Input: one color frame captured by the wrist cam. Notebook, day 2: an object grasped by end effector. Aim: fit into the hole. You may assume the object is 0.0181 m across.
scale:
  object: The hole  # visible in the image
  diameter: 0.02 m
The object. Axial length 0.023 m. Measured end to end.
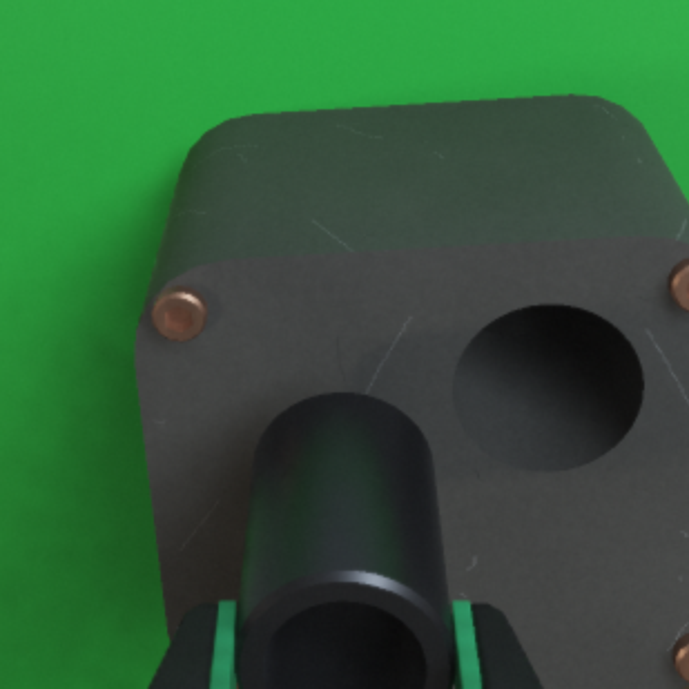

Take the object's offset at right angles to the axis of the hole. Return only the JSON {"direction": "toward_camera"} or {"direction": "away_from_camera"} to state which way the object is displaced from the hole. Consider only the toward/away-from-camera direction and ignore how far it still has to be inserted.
{"direction": "away_from_camera"}

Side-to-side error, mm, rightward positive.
-21.8 mm
